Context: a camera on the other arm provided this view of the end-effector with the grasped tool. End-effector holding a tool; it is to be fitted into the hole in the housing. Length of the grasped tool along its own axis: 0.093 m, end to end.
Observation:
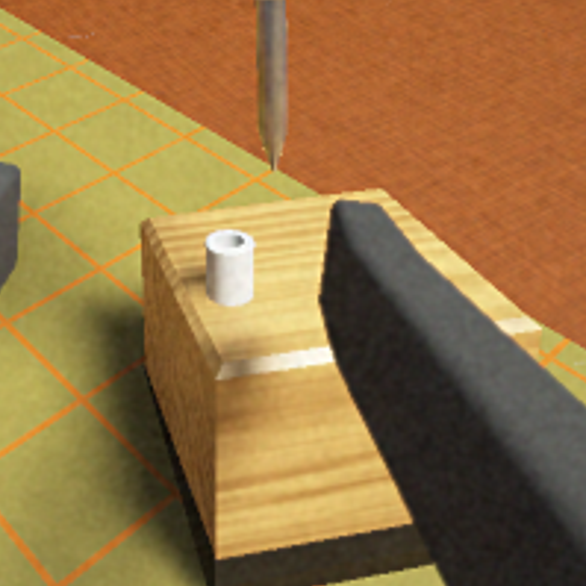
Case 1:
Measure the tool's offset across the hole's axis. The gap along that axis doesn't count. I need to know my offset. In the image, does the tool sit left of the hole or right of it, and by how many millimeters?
Right of it, 8.3 mm
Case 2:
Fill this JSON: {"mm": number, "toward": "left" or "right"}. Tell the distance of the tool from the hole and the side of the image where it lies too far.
{"mm": 8.3, "toward": "right"}
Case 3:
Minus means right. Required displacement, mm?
8.3 mm
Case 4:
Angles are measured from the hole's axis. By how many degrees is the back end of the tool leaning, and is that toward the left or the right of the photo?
2°, toward the left.
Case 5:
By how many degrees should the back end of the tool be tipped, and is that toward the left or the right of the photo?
2°, toward the right.
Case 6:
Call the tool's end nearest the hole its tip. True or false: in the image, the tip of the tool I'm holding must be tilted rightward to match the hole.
False
